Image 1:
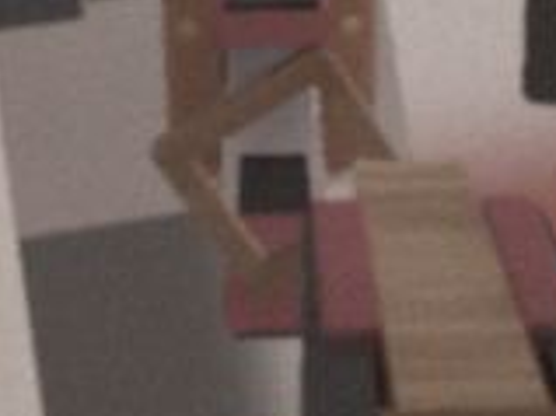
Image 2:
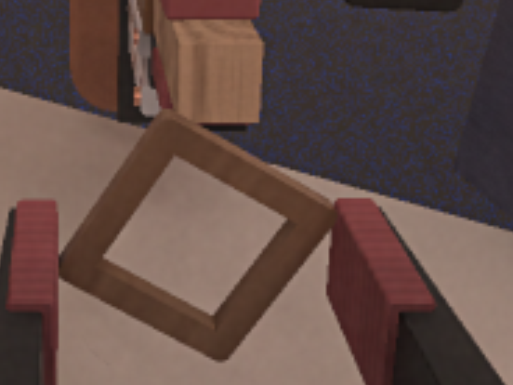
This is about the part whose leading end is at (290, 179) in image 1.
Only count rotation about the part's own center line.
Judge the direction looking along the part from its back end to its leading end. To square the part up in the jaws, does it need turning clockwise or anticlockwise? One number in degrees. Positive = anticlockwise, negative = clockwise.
32

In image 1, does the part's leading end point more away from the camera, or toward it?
toward

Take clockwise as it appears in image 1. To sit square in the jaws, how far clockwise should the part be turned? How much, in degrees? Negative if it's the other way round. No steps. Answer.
32

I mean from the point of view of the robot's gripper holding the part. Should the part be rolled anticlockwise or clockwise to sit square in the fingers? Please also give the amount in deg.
anticlockwise, 32 deg

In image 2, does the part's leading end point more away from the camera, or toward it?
away
